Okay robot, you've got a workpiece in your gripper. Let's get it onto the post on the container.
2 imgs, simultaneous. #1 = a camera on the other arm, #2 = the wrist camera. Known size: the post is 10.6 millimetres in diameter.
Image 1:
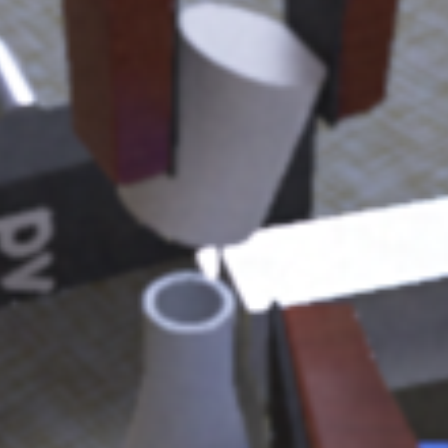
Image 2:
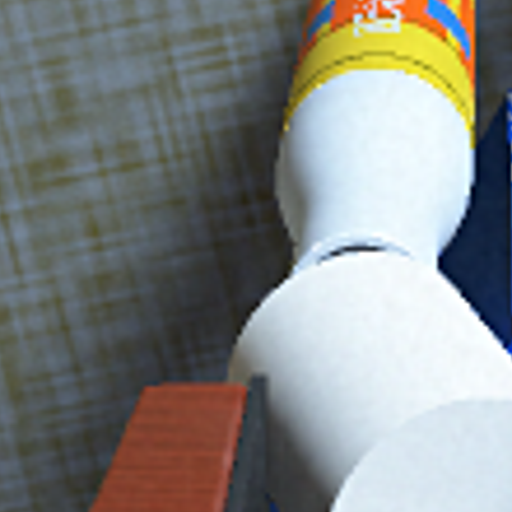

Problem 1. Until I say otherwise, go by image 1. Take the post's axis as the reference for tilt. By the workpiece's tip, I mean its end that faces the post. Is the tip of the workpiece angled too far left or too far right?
Too far left
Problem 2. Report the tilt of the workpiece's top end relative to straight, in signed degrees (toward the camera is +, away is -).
-7°
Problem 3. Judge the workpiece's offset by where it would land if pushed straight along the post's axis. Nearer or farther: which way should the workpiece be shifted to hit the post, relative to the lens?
Nearer
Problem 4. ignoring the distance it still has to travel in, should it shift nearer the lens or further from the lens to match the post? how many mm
nearer the lens, 0.7 mm
